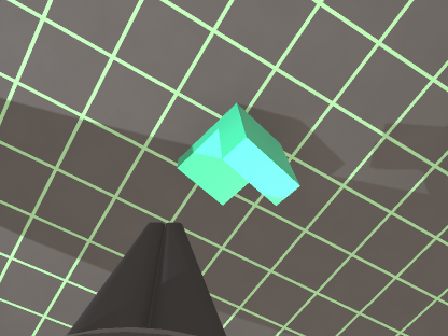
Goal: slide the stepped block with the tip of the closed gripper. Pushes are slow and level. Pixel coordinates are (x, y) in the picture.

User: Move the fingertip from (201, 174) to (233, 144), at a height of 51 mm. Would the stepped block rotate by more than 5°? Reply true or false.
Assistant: true
